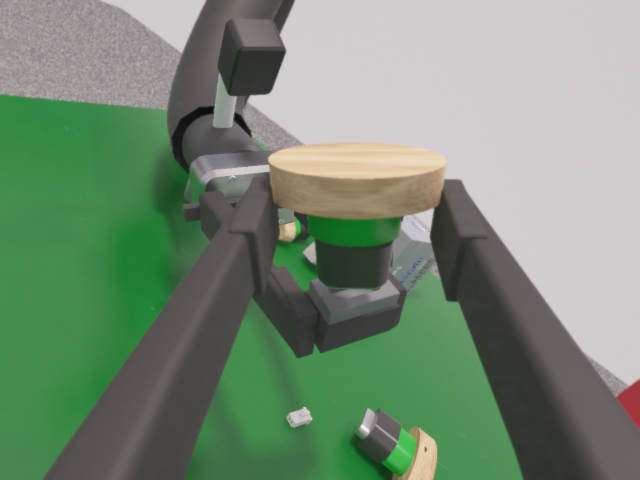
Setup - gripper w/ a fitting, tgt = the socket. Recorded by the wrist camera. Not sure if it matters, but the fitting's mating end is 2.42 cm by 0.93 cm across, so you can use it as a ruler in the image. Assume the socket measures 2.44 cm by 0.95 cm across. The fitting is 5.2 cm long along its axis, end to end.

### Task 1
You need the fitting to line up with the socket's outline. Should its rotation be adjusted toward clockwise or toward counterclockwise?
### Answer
It should be adjusted toward counterclockwise.
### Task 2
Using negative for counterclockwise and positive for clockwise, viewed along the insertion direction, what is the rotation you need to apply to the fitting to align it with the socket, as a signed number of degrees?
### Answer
-31°
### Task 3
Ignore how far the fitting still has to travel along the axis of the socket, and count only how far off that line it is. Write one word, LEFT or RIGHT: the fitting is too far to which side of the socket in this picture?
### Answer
LEFT
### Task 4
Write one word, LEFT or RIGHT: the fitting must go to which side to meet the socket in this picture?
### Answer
RIGHT
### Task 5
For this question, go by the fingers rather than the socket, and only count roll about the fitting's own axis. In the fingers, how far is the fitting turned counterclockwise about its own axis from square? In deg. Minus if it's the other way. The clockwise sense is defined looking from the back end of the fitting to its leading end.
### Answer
0
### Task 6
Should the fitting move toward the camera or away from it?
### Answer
away
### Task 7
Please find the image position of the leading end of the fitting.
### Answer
(352, 281)
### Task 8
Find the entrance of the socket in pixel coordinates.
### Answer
(355, 286)
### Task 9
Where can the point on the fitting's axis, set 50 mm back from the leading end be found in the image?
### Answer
(356, 165)
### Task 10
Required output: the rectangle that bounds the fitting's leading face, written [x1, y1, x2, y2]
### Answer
[323, 274, 381, 289]
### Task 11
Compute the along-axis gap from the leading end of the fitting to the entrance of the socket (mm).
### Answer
9.5 mm
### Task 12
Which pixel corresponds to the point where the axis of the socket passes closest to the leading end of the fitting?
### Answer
(360, 270)
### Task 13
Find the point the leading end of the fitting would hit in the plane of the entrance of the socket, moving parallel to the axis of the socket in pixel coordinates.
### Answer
(347, 298)
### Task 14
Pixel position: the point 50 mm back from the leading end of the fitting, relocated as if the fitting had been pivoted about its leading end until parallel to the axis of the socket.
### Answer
(383, 171)
